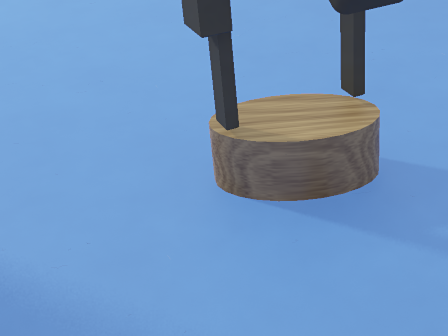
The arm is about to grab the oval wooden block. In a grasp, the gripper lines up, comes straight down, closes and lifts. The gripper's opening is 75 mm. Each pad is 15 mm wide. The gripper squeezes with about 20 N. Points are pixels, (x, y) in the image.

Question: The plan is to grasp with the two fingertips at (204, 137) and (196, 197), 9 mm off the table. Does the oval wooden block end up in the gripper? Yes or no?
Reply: No
